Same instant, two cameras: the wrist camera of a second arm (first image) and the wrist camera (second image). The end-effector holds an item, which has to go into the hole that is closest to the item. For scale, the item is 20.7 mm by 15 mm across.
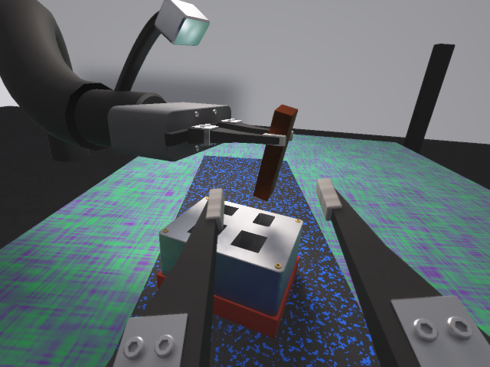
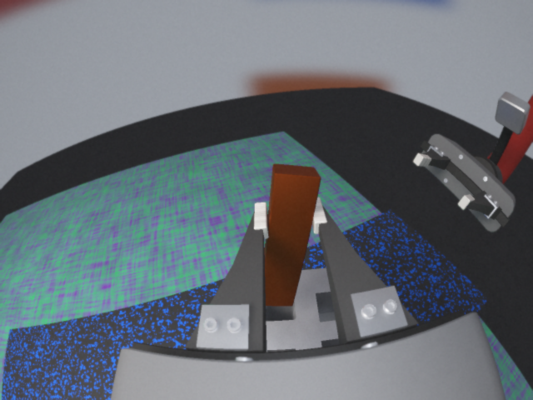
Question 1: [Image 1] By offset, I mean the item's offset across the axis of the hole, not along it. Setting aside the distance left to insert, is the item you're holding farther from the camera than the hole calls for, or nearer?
Farther
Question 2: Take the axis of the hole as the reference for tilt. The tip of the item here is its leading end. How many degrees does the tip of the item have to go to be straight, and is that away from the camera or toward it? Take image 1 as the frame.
12°, toward the camera
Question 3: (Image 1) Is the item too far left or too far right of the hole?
left
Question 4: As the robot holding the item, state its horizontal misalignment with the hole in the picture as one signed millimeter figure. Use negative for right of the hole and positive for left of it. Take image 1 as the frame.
+3.5 mm
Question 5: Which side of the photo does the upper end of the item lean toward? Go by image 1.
The right.
